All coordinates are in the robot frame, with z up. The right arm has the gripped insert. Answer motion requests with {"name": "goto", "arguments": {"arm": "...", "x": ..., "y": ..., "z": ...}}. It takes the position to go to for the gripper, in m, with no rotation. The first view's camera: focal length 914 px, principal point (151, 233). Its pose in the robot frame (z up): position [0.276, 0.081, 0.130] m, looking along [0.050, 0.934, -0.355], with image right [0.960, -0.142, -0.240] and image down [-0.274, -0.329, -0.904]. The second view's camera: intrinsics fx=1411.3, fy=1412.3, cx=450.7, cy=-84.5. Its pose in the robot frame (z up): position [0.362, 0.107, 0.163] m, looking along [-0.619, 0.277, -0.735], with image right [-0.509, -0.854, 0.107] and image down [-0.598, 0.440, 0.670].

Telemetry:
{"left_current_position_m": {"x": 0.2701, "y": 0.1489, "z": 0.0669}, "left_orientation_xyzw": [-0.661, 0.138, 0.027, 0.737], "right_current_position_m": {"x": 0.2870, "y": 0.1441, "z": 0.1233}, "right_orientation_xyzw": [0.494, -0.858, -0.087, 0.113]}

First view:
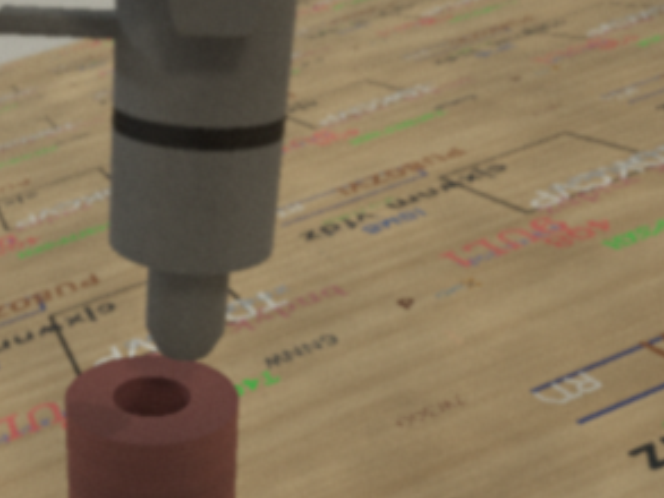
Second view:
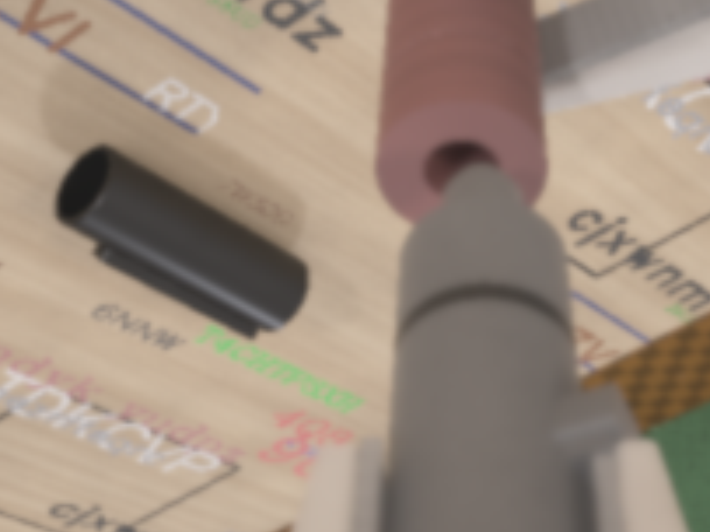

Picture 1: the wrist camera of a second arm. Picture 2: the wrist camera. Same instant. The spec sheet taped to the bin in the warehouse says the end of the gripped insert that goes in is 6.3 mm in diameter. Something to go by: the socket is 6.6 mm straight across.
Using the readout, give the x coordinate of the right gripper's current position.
0.2870 m
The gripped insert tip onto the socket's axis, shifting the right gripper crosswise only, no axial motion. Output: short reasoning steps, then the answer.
Now at {"x": 0.2870, "y": 0.1441, "z": 0.1233}
Move by {"x": -0.0020, "y": 0.0031, "z": 0.0006}
x: 0.2870 - 0.0020 = 0.2850
y: 0.1441 + 0.0031 = 0.1472
z: 0.1233 + 0.0006 = 0.1239
Answer: {"name": "goto", "arguments": {"arm": "right", "x": 0.2850, "y": 0.1472, "z": 0.1239}}
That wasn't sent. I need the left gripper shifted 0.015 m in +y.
{"name": "goto", "arguments": {"arm": "left", "x": 0.2701, "y": 0.1639, "z": 0.0669}}
